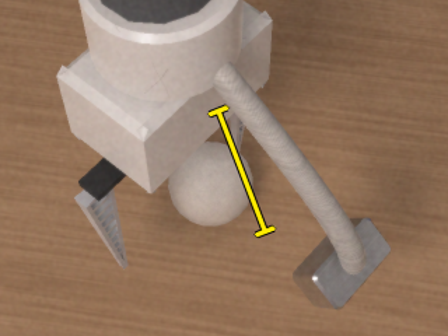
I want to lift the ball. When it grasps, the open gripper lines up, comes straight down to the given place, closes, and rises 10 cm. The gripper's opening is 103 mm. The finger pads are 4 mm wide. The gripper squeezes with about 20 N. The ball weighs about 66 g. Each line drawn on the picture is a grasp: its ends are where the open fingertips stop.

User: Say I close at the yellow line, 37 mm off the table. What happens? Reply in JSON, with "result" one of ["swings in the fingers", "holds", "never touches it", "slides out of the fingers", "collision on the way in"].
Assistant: {"result": "slides out of the fingers"}
